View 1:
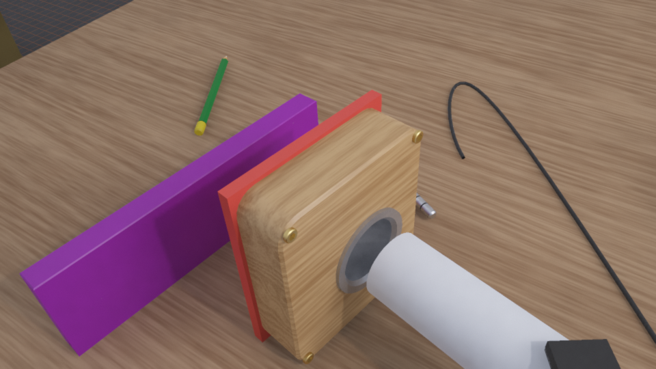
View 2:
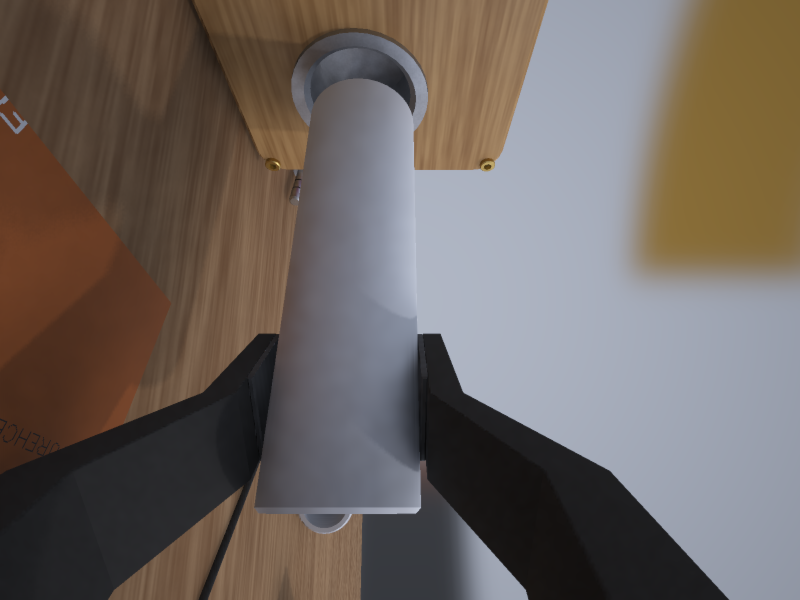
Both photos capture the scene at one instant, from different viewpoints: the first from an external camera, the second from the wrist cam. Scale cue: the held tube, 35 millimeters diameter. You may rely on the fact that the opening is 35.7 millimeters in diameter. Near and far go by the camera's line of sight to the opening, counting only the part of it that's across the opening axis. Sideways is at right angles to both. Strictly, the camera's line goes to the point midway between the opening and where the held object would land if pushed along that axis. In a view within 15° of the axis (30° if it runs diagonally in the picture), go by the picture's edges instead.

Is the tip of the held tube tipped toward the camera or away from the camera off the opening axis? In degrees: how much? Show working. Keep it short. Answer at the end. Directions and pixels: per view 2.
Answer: Tip at (362, 125)
50 mm back along its center line: (355, 246)
If it were straight, that would be at (355, 250)
The difference has a component of 4.4 px toward the camera
At about 1.78 px/mm, that's 4.4 / 1.78 = 2.5 mm
Its tail end leans asin(2.5 / 50) = 3° that way, so its tip points away from the camera
Answer: Away, 3 degrees
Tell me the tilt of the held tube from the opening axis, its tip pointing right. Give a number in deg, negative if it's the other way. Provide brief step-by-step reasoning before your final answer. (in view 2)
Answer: Tip at (362, 125)
50 mm back along its center line: (355, 246)
If it were straight, that would be at (355, 250)
The difference has a component of 0.7 px left
At about 3.44 px/mm, that's 0.7 / 3.44 = 0.2 mm
Its tail end leans asin(0.2 / 50) = 0° that way
Answer: 0
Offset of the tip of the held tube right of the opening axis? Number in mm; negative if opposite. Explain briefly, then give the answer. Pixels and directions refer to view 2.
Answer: Tip at (362, 125), opening at (360, 100)
Gap along the axis ≈ 12.4 mm
Pushed straight in, it lands at (364, 100)
Its miss has a component of 3.6 px right
Scale that way ≈ 2.82 px/mm
Offset = 3.6 / 2.82 = 1.3 mm
Answer: 1.3
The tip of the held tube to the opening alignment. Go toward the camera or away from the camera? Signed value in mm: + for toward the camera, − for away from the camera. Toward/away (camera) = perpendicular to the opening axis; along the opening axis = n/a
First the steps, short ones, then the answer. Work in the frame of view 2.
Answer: View 2: tip at (362, 125), opening at (360, 100)
View 1: tip at (391, 263), opening at (372, 252)
Let g be the gap along the axis, d the offset away from view 2's camera, and s the offset to the right in view 2
s ≈ 1.3 mm
In view 2 it looks 7.9 mm out along the axis: 0.64 g + 0.77 d = 7.9
In view 1 it looks 10.9 mm out along the axis: 0.91 g + 0.27 d - 0.32 s = 10.9
Solving: g = 12.5 mm, d = -0.1 mm
Answer: -0.1
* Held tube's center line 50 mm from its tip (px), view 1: (478, 327)
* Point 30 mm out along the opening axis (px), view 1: (420, 285)
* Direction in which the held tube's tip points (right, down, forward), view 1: [-0.68, -0.47, 0.57]
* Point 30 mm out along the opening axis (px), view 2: (356, 165)
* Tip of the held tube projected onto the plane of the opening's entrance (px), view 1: (372, 250)
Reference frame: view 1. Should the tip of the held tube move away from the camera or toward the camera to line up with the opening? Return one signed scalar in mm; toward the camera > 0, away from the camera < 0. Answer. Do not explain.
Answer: -1.1
